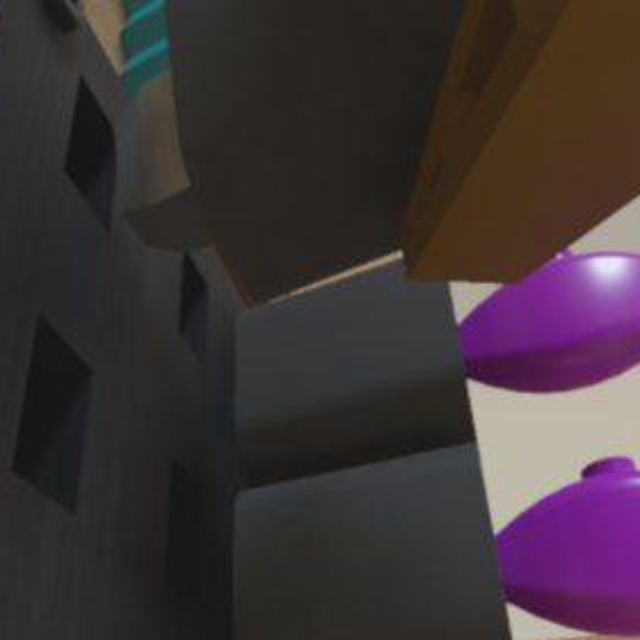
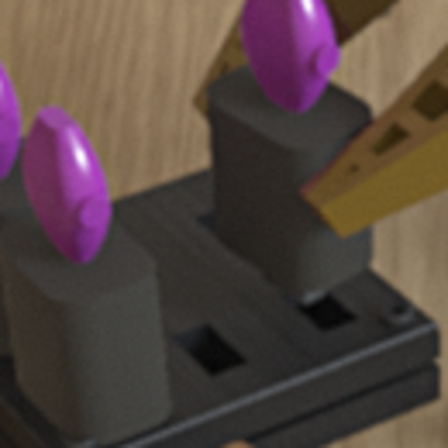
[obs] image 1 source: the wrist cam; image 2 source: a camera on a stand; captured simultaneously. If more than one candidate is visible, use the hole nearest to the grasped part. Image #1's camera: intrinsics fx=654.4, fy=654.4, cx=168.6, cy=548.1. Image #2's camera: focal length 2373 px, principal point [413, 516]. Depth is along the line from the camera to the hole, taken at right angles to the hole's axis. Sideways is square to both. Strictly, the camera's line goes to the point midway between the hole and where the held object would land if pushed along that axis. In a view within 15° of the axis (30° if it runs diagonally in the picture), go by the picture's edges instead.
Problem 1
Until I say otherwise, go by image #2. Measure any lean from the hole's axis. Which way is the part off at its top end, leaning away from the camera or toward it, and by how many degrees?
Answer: Toward the camera, 2°
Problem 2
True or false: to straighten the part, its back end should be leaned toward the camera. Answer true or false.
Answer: false
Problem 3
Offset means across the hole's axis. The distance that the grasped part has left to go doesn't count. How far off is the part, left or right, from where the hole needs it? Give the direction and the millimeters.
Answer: 4.0 mm left
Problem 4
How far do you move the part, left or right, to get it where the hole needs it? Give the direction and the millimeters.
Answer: 4.0 mm right
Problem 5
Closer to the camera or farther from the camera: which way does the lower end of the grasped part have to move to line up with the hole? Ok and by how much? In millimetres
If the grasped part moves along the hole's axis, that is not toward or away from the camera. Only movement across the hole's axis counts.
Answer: closer, 2.3 mm
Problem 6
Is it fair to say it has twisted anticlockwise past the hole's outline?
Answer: Yes
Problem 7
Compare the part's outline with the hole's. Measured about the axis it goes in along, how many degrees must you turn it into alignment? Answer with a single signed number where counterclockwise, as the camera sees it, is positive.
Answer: -10 degrees
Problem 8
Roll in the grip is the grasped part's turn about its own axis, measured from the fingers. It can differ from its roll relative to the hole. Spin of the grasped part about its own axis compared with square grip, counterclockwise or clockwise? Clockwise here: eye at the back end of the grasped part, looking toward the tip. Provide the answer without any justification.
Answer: counterclockwise
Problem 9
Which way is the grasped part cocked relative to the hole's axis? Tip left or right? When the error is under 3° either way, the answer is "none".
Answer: none
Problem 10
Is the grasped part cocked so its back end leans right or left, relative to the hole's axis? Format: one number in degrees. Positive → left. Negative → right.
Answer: -1
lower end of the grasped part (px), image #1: [131, 188]
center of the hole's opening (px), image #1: [94, 153]
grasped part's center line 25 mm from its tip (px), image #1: [396, 52]
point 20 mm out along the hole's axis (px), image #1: [290, 52]
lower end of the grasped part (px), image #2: [295, 286]
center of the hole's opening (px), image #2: [320, 307]
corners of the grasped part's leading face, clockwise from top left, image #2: [265, 280], [287, 268], [325, 293], [303, 305]
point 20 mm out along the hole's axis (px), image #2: [314, 209]
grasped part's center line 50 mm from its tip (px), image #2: [286, 36]
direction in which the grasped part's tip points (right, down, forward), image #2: [0.00, 0.74, 0.67]
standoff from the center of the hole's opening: 3.1 mm
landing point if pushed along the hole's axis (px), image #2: [296, 301]
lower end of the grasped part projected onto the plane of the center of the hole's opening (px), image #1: [104, 200]
